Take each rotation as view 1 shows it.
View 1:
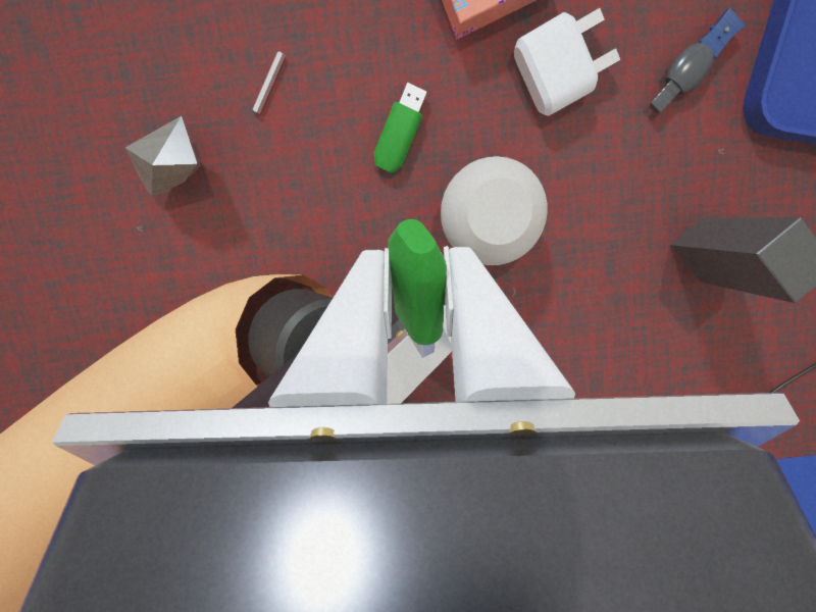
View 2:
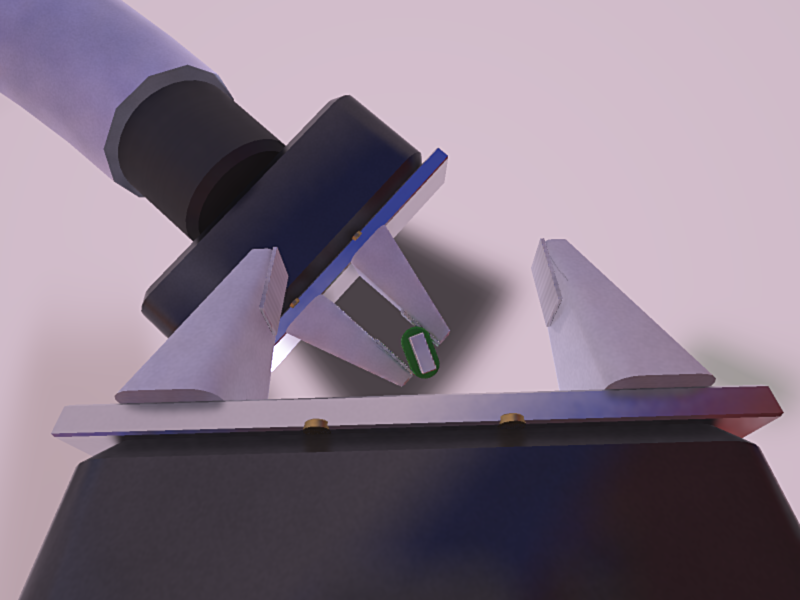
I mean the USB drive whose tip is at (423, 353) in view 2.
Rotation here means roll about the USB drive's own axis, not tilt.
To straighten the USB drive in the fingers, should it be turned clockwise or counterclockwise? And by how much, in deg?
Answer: 28° clockwise
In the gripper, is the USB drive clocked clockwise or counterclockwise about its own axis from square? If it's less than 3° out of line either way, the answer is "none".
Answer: counterclockwise
